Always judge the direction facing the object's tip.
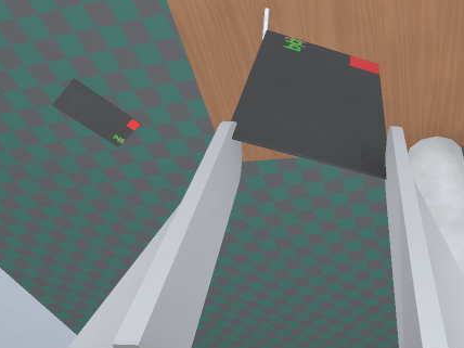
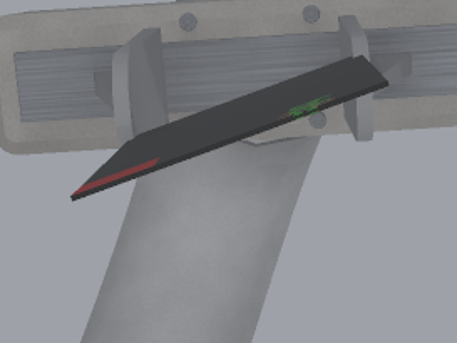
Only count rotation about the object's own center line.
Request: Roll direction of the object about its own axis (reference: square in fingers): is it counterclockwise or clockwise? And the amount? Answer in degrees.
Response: counterclockwise, 16 degrees

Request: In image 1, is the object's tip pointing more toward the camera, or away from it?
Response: away

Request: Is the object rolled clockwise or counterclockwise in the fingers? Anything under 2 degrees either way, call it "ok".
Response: counterclockwise

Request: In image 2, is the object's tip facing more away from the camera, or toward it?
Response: toward
